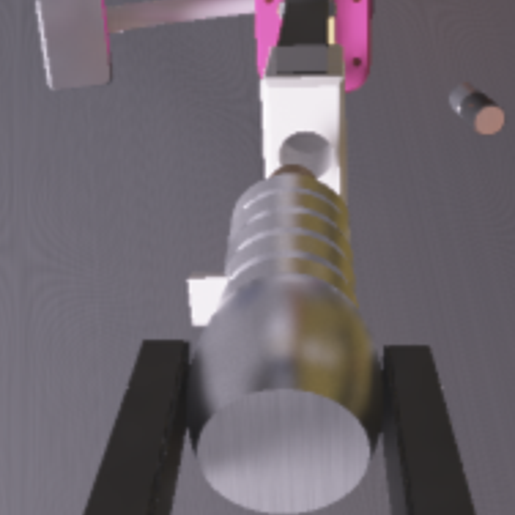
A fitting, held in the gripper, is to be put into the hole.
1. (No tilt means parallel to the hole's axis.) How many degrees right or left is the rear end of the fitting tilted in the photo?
2° right.
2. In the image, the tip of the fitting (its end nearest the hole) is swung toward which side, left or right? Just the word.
left
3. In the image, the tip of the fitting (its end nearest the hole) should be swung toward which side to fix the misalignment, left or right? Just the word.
right
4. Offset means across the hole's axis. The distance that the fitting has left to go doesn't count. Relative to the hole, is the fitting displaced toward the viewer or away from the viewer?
Away from the viewer
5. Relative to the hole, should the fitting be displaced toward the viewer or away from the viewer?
Toward the viewer
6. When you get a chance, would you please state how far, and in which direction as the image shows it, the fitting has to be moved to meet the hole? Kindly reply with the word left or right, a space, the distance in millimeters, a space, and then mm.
right 3.4 mm
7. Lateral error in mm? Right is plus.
-3.4 mm
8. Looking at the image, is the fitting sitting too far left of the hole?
Yes
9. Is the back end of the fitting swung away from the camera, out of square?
Yes
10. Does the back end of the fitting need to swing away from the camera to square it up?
No
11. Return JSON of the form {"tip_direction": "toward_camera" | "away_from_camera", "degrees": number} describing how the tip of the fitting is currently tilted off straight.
{"tip_direction": "toward_camera", "degrees": 3}
